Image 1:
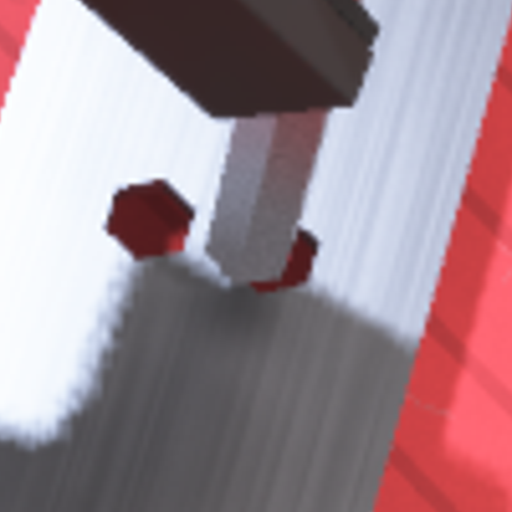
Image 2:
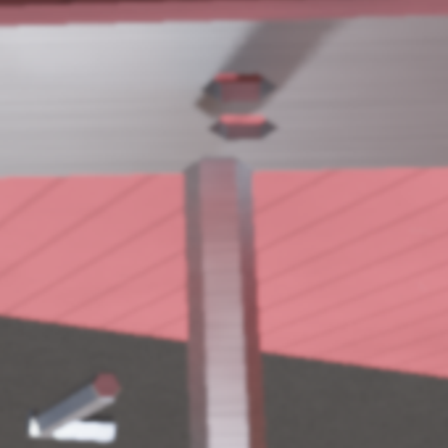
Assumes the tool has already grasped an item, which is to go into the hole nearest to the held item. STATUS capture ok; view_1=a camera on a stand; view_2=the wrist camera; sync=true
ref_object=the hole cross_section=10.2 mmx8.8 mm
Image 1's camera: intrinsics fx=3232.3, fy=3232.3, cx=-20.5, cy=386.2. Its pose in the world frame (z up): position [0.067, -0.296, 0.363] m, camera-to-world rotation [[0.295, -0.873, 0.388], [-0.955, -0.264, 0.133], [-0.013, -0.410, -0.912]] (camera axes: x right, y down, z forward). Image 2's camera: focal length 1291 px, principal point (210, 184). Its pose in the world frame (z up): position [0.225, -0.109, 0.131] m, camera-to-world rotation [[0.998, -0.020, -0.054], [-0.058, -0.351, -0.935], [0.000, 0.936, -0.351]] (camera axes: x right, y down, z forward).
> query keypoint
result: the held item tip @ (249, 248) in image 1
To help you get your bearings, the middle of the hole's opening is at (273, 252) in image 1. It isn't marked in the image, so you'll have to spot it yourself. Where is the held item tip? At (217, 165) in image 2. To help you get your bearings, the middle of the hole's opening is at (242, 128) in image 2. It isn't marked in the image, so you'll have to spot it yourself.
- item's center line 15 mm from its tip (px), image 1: (267, 177)
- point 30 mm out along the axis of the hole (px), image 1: (294, 112)
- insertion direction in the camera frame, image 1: [0.01, 0.41, 0.91]
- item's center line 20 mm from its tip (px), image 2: (222, 307)
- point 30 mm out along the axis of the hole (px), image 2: (244, 336)
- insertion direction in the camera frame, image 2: [0.00, -0.94, 0.35]
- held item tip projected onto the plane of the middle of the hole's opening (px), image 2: (217, 122)
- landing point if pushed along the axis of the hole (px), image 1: (245, 275)
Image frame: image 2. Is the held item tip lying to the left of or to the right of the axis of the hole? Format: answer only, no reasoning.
left
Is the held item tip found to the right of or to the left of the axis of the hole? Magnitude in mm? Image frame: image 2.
left, 3.6 mm
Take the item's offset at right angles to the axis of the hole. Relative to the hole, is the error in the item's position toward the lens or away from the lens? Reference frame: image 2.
Toward the lens
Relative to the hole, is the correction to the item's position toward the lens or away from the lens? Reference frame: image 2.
Away from the lens
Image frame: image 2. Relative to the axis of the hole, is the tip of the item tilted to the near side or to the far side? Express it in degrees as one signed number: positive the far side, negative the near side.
-3
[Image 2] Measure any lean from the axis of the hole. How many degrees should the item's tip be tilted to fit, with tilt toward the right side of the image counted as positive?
2°
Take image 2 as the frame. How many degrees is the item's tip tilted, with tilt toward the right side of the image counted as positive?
-2°
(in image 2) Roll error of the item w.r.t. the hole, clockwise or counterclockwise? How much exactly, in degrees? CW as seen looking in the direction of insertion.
clockwise, 3 degrees
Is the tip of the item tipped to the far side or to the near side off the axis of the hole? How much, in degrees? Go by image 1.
near side, 1 degree
